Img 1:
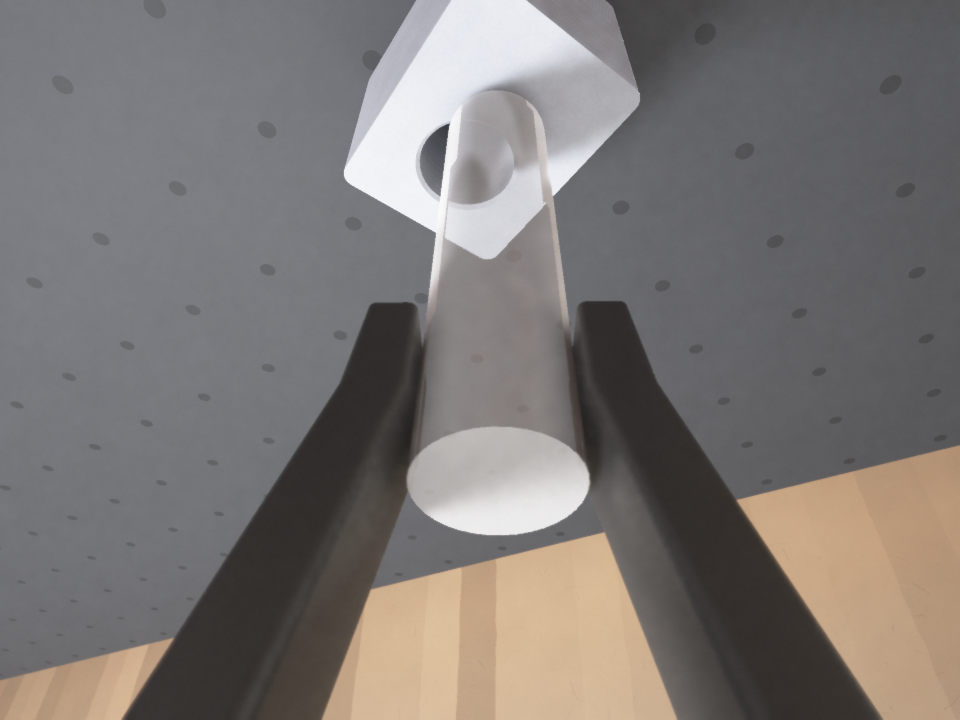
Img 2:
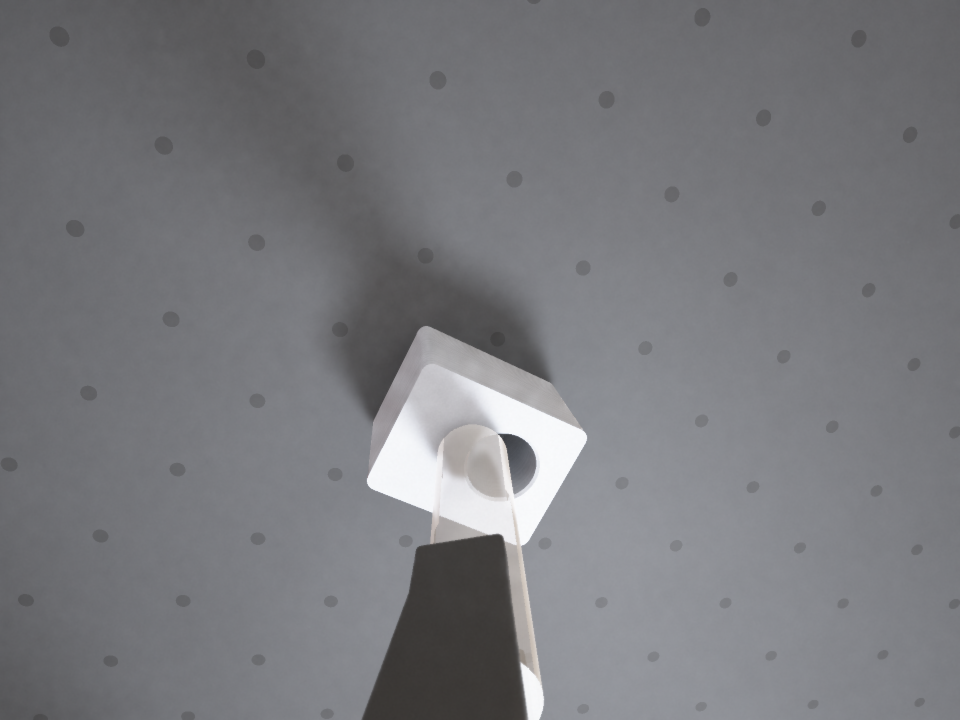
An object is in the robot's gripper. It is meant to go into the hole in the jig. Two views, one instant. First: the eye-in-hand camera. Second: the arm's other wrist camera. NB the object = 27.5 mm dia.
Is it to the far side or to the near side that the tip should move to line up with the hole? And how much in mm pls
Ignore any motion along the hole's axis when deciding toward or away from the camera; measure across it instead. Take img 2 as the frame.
Far side, 9.9 mm

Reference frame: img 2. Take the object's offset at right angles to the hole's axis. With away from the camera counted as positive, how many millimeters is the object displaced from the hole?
-9.9 mm

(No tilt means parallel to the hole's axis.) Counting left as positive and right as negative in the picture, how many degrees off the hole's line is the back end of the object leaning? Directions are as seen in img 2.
5°

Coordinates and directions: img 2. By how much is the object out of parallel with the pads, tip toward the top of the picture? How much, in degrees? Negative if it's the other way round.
0

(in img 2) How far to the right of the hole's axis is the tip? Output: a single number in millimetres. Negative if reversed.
-10.1
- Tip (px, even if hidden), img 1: [496, 137]
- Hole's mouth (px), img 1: [466, 167]
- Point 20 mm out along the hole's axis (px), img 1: [464, 206]
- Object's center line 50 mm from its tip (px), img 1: [496, 233]
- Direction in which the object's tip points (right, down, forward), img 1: [0.02, -0.69, 0.73]
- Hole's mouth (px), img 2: [502, 467]
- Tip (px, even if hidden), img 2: [472, 455]
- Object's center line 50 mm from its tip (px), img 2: [474, 525]
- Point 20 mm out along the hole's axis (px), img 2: [510, 491]
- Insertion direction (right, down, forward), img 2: [-0.12, -0.29, 0.95]
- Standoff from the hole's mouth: 2.4 mm
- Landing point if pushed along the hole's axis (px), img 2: [471, 452]
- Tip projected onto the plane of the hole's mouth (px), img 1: [496, 133]

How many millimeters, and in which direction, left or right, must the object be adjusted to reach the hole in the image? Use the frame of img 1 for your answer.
8.4 mm, left
